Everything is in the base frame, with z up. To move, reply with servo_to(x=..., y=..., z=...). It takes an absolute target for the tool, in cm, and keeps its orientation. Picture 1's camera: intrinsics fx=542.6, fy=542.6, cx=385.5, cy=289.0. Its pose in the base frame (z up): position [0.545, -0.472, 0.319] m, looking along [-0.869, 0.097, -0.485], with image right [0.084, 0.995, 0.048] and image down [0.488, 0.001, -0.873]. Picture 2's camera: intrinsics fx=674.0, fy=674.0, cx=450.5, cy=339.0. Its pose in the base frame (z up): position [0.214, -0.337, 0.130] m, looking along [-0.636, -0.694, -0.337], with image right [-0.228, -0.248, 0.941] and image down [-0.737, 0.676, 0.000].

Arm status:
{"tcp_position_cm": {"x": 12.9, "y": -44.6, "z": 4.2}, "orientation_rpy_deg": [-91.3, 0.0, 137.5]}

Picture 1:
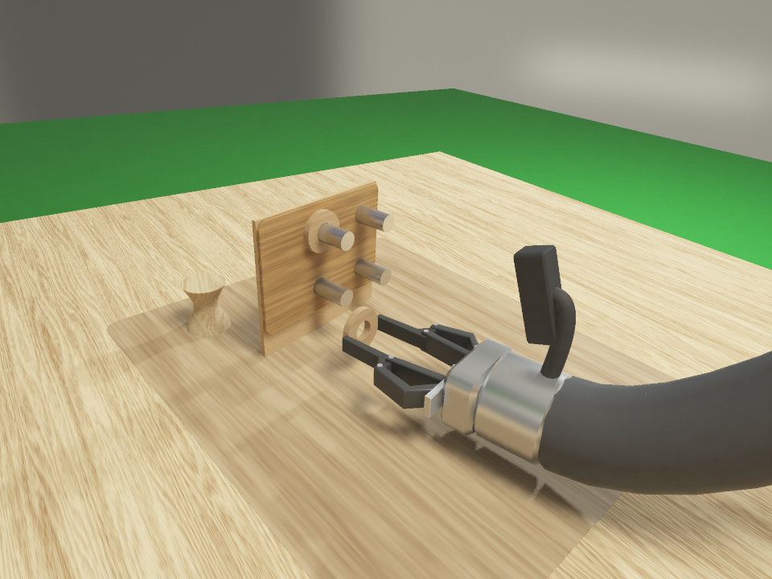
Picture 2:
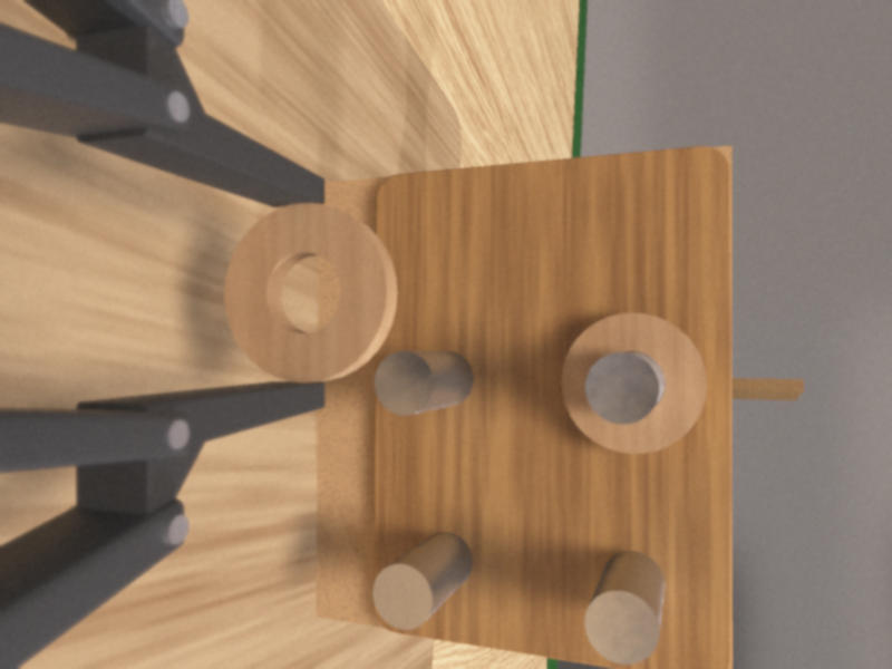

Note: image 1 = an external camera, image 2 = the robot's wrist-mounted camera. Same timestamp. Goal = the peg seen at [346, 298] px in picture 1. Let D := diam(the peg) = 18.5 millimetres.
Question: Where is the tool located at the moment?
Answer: {"x": 12.9, "y": -44.6, "z": 4.2}
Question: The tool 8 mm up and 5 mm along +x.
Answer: servo_to(x=13.4, y=-44.6, z=5.0)
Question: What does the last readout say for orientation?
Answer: [-91.3, 0.0, 137.5]
